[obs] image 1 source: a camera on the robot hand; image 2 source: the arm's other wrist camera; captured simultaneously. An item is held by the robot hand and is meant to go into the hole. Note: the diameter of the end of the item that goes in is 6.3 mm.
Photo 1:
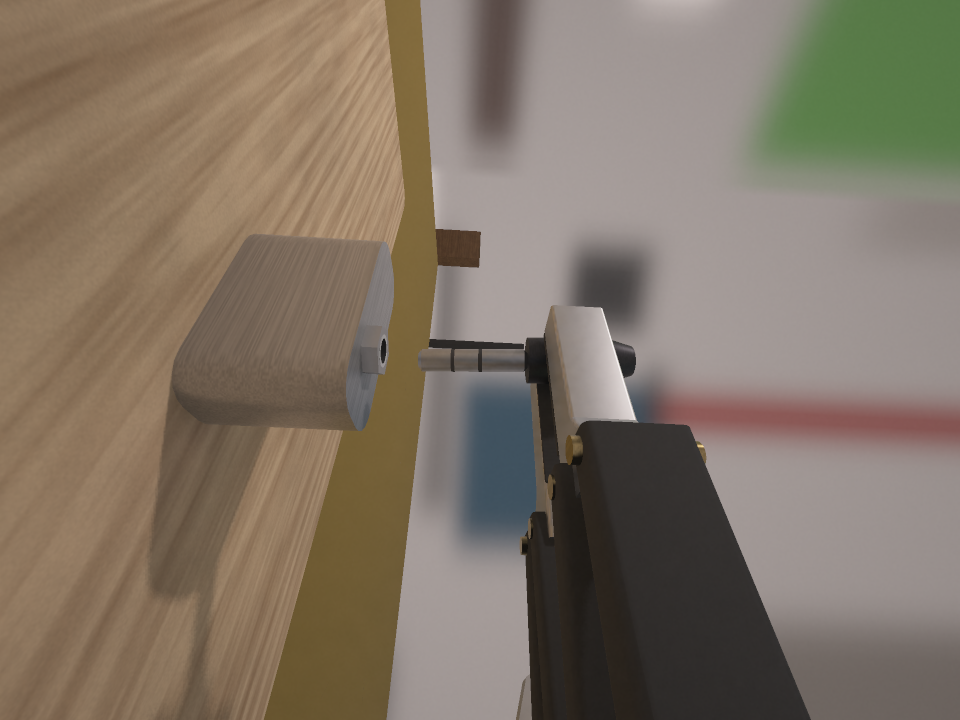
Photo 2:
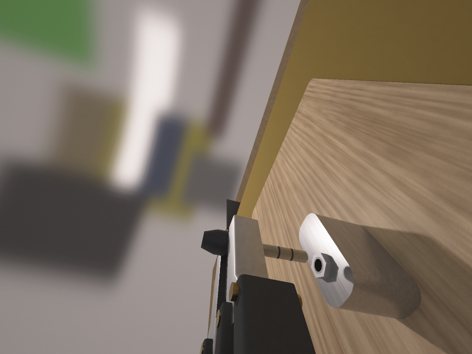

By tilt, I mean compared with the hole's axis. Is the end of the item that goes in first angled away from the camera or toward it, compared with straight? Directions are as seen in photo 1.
away
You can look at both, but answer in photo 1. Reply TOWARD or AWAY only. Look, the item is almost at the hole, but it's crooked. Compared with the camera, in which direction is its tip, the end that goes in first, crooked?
AWAY
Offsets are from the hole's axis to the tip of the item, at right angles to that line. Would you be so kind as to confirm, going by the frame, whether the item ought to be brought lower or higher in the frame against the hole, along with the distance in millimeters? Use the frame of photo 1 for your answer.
Higher, 2.0 mm
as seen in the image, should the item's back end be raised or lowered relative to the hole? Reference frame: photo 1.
it should be lowered.
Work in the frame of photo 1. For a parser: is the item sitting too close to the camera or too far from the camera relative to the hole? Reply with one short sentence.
It is too far from the camera.
